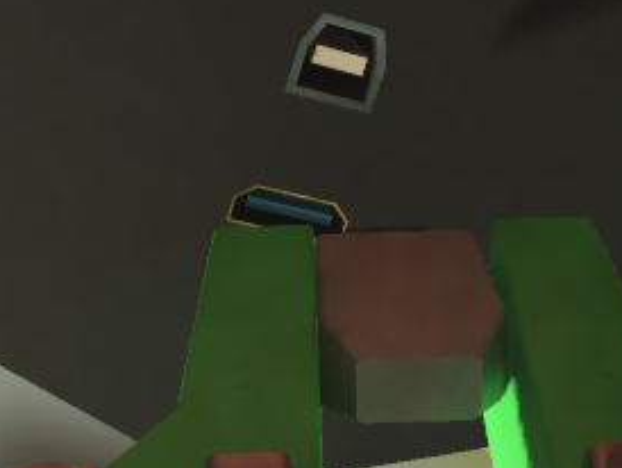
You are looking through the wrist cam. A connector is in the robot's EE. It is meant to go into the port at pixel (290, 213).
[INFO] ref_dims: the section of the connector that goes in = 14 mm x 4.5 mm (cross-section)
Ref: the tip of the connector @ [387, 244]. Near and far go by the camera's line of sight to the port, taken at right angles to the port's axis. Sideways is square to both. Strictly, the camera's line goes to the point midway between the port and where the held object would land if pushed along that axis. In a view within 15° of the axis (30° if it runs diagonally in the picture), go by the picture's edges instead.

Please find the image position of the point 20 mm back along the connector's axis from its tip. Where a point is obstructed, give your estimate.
[402, 315]

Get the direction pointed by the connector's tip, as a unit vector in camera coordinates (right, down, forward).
[-0.02, -0.39, 0.92]

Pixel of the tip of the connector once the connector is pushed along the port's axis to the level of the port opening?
[370, 210]

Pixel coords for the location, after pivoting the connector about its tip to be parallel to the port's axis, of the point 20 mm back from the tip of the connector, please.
[429, 330]

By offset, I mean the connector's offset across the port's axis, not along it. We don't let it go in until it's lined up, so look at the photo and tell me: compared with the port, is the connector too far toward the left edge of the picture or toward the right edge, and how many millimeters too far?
Toward the right edge, 9.4 mm

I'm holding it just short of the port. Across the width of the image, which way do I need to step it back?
To the left.

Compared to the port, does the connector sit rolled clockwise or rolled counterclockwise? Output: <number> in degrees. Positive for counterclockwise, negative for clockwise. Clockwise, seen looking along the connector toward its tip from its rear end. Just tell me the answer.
+19

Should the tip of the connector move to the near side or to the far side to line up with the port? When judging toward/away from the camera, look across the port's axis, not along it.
near side

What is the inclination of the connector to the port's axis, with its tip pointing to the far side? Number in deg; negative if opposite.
+8

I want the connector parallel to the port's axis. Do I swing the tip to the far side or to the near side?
near side

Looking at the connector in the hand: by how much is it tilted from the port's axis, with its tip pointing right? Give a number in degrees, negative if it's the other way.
+6

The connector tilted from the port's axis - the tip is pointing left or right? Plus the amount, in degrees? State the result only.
right, 6°
